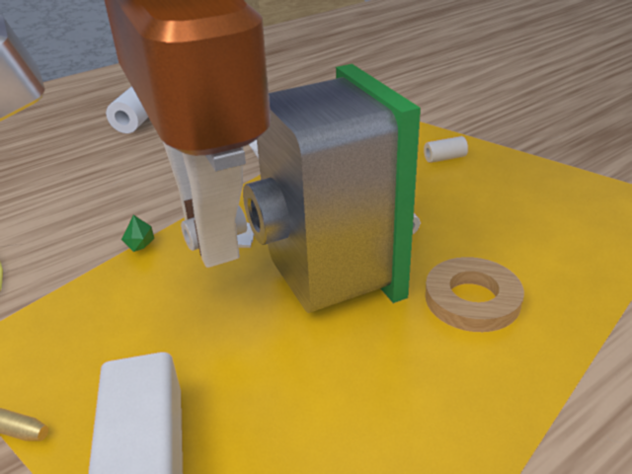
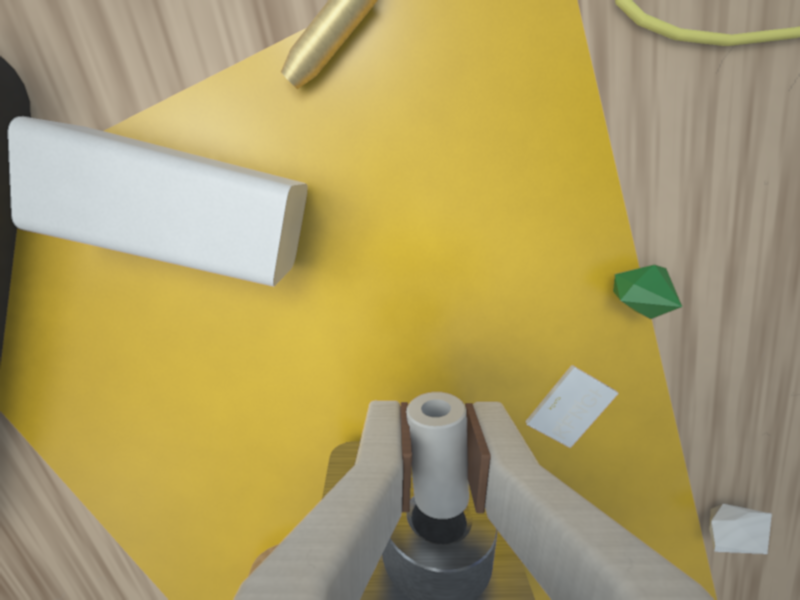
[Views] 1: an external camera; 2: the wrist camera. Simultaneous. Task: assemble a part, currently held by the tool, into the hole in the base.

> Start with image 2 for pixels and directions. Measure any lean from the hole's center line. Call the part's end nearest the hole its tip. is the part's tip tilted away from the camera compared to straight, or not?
yes

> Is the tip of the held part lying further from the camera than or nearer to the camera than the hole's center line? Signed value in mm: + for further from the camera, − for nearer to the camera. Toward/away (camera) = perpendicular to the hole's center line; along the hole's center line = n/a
0.2

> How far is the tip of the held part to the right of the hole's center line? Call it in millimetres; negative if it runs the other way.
0.3

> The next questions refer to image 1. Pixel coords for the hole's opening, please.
(253, 214)

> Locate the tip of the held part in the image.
(240, 218)

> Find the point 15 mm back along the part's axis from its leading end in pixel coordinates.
(213, 227)

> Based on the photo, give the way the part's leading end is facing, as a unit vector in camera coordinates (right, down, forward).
[0.86, -0.31, 0.40]

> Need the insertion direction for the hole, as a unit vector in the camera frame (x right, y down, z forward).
[0.91, -0.27, 0.32]

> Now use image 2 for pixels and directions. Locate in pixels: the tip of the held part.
(441, 494)

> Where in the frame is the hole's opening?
(439, 514)

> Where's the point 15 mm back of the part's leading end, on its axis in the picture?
(438, 451)

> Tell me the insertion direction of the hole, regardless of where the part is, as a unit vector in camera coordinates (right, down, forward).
[-0.02, 0.95, 0.30]

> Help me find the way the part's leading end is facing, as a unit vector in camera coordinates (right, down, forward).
[0.09, 0.94, 0.32]

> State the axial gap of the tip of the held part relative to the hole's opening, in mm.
7.0

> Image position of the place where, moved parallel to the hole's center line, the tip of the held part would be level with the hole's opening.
(440, 514)

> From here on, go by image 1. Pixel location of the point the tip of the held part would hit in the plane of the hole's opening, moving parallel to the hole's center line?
(253, 214)

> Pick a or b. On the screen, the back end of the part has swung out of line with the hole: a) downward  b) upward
a

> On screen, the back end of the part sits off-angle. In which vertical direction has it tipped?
Down
